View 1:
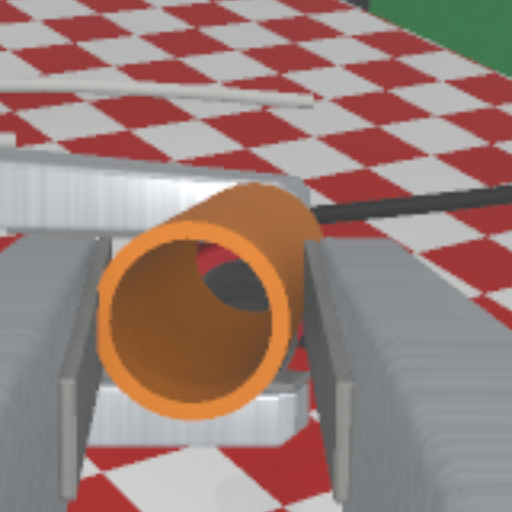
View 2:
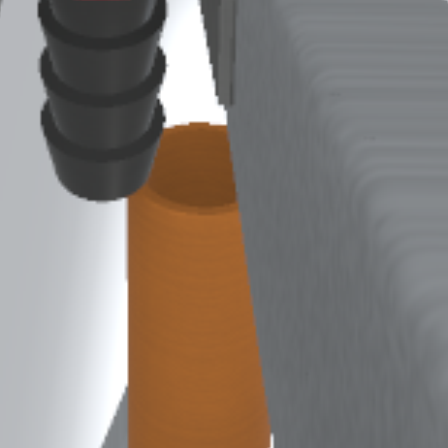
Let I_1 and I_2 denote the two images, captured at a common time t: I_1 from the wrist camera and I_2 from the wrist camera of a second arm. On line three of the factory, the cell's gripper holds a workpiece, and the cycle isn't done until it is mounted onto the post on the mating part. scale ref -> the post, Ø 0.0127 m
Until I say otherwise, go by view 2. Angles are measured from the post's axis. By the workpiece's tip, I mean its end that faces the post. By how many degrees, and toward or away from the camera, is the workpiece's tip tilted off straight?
7 degrees, away from the camera.
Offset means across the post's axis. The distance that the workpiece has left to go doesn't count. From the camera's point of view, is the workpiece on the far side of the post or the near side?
The far side
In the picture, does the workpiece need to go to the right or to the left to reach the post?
It needs to go to the left.
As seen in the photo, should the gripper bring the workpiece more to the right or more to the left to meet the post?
It should bring it more to the left.
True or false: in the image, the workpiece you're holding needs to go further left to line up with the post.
True
